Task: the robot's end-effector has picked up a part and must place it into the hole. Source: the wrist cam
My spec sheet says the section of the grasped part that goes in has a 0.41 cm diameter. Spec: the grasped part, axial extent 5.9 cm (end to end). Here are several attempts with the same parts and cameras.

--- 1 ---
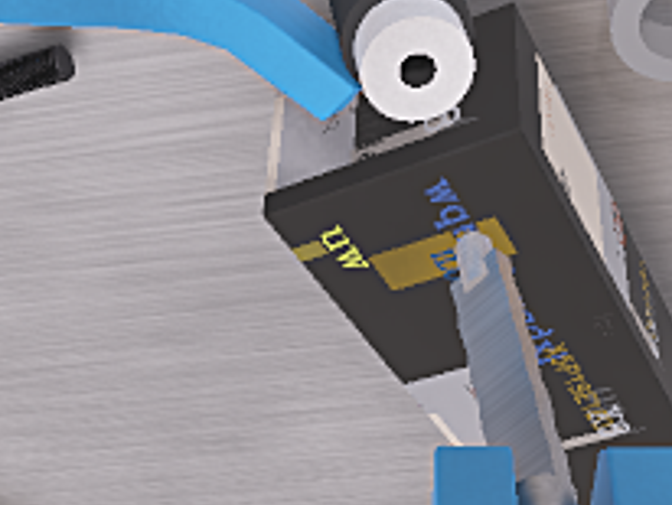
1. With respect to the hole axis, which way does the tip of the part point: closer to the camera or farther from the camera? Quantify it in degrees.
farther, 1°
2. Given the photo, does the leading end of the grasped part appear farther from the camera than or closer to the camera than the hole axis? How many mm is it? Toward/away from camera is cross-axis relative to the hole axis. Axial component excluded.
farther, 5.8 mm
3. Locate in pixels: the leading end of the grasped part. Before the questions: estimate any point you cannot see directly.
(472,243)

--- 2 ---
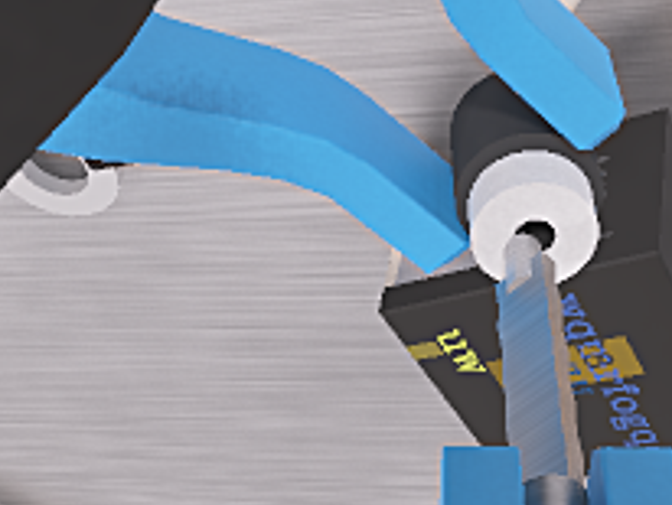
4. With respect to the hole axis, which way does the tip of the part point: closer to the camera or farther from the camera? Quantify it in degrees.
0°
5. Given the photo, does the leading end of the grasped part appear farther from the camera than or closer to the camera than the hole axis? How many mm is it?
farther, 0.1 mm
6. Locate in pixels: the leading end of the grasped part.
(522,245)

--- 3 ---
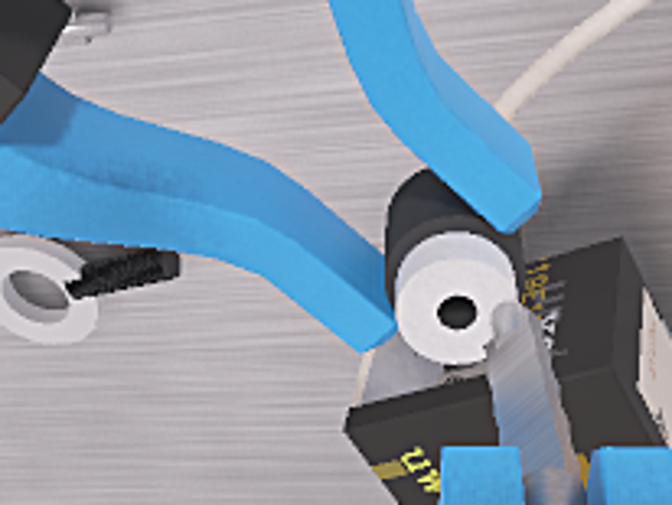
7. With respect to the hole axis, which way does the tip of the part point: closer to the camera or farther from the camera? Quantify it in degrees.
farther, 5°
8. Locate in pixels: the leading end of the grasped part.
(507,313)

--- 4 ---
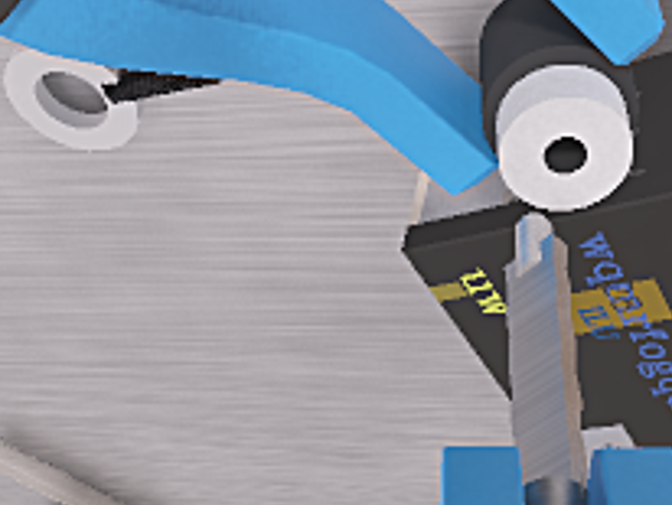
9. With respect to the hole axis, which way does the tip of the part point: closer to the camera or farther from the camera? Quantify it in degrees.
closer, 2°
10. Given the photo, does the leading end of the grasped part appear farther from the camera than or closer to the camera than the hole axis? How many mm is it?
farther, 7.0 mm
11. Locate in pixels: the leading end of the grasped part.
(533,224)
